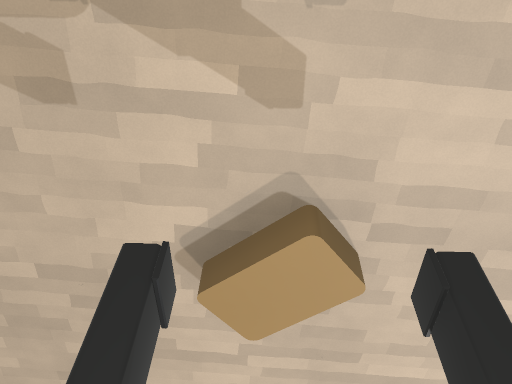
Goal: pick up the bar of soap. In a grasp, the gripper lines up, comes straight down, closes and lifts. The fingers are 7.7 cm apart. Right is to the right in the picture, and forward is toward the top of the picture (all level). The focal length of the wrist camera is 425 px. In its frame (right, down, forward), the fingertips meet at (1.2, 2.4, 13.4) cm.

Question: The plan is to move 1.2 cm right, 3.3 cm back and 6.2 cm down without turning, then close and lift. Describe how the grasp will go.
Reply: It slips out as the fingers close.
